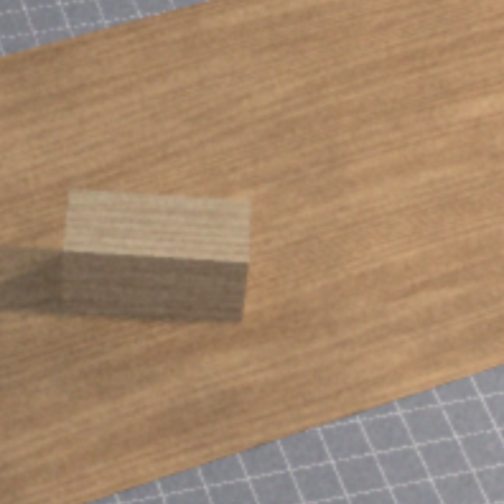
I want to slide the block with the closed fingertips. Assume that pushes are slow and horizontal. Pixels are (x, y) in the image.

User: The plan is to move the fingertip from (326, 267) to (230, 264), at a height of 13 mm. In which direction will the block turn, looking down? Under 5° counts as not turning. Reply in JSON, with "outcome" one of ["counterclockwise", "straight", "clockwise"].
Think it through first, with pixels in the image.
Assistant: In the image, it goes mostly left.
The center of mass is at (155, 255). Projected to the push's height, it's at (155, 261).
The push's line passes through the center of mass.
Pushing left, through the center of mass, slides it with almost no turn.
Answer: {"outcome": "straight"}
